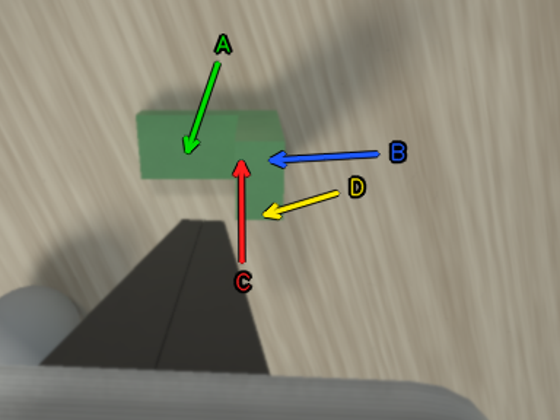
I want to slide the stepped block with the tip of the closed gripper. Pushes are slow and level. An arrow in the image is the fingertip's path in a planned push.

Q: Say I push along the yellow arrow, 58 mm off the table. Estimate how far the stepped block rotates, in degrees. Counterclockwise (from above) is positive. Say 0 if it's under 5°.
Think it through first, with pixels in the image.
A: The push goes from [336, 193] to [266, 214].
In the image, it goes mostly left.
The center of mass is at [233, 153]. Projected to the push's height, it's at [230, 178].
The push's line passes below the center of mass.
Pushing left, below the center of mass, turns it clockwise.
Answer: -14
